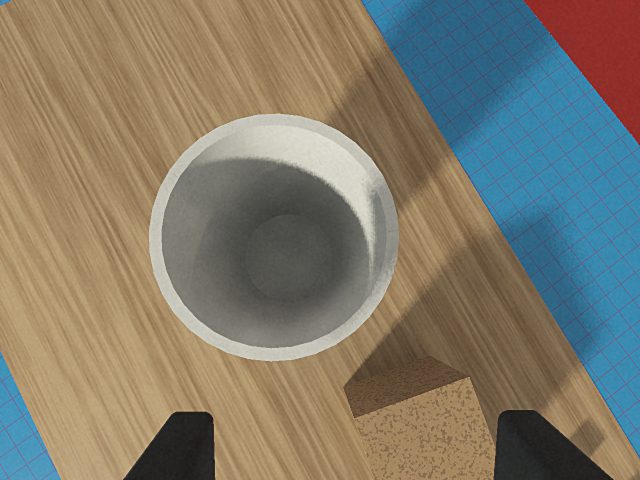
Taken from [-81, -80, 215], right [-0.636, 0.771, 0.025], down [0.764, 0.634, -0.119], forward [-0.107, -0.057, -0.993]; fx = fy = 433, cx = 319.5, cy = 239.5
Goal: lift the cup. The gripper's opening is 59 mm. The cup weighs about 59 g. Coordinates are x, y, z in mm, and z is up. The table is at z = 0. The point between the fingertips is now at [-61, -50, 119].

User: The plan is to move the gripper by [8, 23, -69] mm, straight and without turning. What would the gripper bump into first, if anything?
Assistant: The box

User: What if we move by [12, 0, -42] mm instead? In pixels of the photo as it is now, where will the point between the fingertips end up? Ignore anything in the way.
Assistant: [316, 438]
